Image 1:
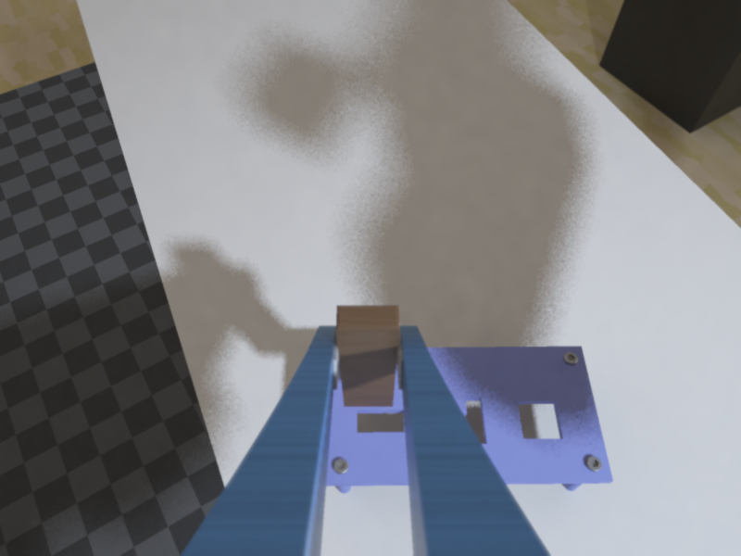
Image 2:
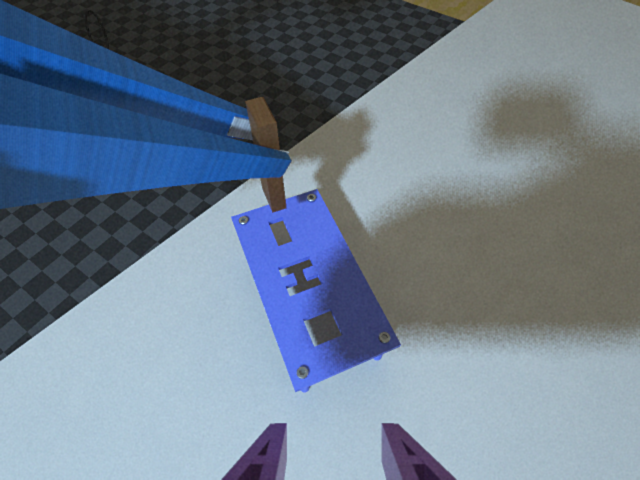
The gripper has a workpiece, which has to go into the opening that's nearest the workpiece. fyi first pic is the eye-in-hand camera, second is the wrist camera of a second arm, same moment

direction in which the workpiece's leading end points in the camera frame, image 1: [0.00, 0.55, 0.84]
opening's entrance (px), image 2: [280, 231]
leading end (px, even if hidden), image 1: [368, 397]
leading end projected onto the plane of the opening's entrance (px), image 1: [368, 419]
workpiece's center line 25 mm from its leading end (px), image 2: [268, 163]
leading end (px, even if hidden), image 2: [274, 199]

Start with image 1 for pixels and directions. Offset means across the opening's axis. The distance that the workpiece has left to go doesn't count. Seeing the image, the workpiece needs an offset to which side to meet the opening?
The right

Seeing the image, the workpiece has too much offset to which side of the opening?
The left
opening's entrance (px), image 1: [380, 421]
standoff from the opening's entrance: 21.5 mm
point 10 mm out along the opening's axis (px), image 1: [380, 410]
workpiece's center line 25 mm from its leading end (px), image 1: [368, 364]

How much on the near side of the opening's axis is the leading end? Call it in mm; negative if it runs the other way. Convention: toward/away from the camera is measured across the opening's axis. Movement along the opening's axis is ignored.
-0.3

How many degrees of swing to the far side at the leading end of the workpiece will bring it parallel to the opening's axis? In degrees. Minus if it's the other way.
0
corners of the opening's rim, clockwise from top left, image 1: [357, 410], [403, 409], [404, 432], [356, 432]
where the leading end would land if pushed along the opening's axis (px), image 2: [278, 224]
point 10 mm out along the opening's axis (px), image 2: [278, 220]

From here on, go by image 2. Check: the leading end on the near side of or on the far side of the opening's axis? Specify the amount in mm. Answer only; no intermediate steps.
4.2 mm to the far side

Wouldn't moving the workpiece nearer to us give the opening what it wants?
Yes
